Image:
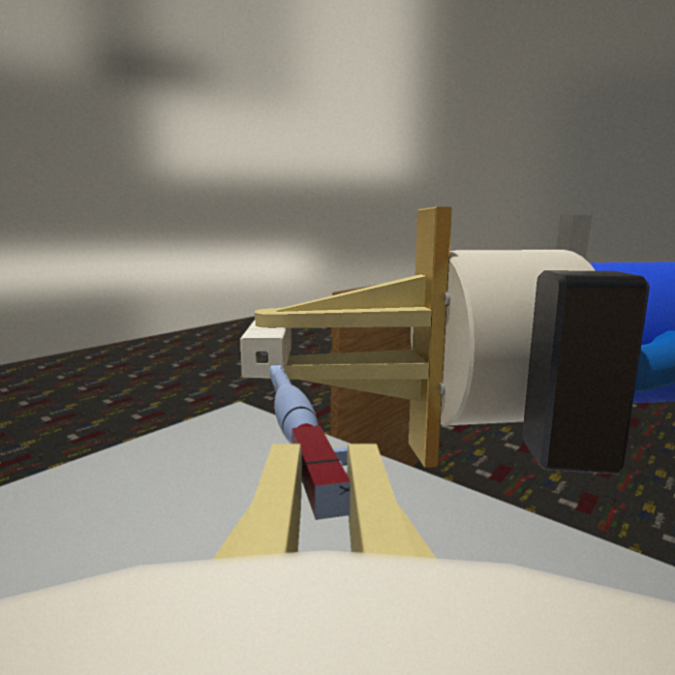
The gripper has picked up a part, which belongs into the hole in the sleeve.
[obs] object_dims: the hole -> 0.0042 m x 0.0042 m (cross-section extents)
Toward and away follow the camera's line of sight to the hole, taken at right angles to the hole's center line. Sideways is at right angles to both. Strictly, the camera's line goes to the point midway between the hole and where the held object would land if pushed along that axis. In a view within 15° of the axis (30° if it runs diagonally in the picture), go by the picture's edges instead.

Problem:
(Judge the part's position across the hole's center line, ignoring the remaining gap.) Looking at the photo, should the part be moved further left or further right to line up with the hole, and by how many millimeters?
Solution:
Further left, 5.8 mm
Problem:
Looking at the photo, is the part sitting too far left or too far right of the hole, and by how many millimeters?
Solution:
Too far right, 5.8 mm
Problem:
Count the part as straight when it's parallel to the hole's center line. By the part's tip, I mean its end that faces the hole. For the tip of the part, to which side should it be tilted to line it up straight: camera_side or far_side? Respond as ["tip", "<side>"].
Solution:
["tip", "camera_side"]
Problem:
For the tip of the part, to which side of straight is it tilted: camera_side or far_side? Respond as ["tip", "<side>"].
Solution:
["tip", "far_side"]
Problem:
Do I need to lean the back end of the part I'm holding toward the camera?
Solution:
No.
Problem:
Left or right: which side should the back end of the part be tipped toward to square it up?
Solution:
Left
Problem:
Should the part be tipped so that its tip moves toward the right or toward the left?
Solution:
Its tip should move toward the right.
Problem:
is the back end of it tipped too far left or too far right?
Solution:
right
